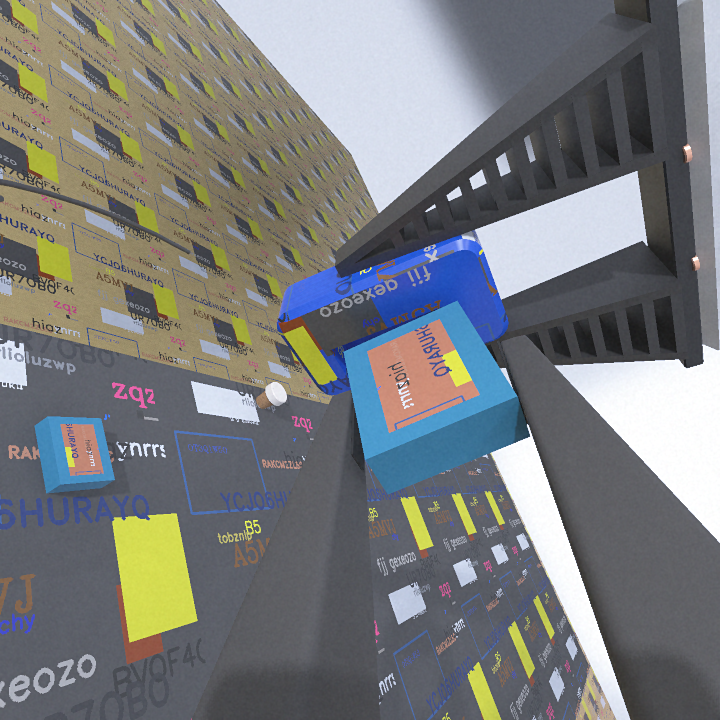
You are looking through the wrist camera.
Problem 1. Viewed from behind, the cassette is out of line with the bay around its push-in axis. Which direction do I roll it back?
Counterclockwise

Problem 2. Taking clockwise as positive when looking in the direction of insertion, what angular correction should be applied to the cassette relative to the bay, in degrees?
-2°

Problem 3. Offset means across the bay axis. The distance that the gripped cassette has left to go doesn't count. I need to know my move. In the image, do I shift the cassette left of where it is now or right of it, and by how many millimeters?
Left of it, 4 mm

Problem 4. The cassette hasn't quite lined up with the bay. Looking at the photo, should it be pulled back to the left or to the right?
It should be pulled back to the left.

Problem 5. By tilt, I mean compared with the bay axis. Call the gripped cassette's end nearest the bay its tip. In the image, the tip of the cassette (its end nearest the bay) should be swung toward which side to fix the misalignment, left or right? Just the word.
right

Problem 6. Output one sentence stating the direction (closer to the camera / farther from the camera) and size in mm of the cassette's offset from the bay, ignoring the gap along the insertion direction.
The cassette is 7 mm closer to the camera.

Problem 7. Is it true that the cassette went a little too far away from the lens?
No

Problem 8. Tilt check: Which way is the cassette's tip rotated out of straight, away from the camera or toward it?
The tip is rotated 3° away from the camera.
